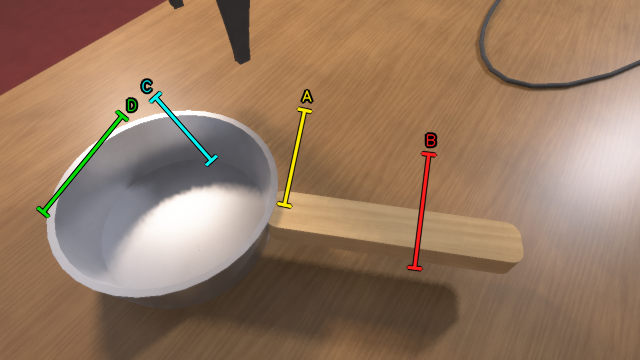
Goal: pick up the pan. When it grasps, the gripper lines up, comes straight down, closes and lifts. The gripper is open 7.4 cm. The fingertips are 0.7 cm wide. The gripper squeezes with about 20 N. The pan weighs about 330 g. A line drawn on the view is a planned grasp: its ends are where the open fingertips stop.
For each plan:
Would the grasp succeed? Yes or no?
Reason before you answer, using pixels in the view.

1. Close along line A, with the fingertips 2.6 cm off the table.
Open fingertips: (284, 204) and (304, 110)
Way in: a finger hits the pan at (274, 201).
Answer: No
